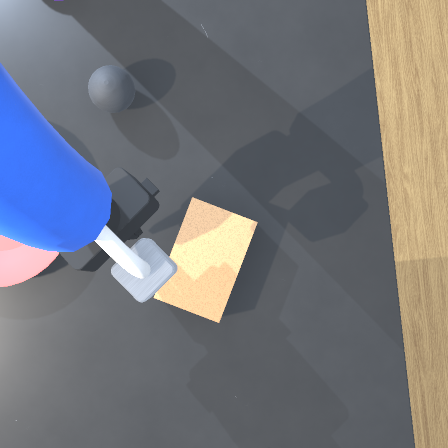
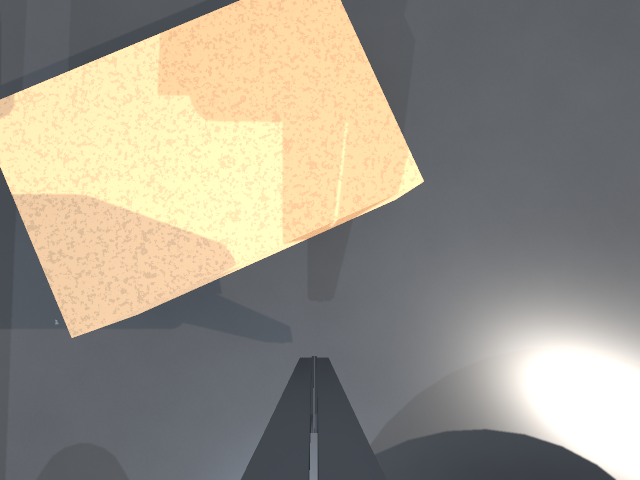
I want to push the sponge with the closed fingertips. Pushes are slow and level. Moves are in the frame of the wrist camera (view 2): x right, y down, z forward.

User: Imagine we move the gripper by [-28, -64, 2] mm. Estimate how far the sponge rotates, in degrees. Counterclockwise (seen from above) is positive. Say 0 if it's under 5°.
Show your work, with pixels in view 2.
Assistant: The push goes from [314, 363] to [233, 180].
In view 2, it goes mostly up.
The center of mass is at [219, 161]. Projected to the push's height, it's at [222, 164].
The push's line passes through the center of mass.
Pushing up, through the center of mass, slides it with almost no turn.
Answer: 0

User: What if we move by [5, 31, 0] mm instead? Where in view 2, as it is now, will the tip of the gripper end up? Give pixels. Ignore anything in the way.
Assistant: [329, 452]

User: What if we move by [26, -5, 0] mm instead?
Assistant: [390, 348]
